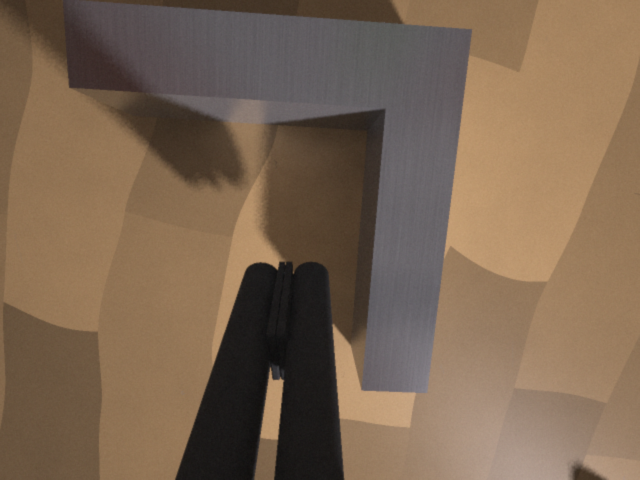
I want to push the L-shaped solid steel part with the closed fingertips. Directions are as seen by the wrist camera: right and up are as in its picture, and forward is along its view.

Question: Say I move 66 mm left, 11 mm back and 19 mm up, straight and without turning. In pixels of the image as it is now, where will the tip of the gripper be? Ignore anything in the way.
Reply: [78, 227]

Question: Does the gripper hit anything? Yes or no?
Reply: No

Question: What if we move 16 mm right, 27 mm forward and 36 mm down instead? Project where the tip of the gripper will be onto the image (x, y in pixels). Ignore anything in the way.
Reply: [330, 353]
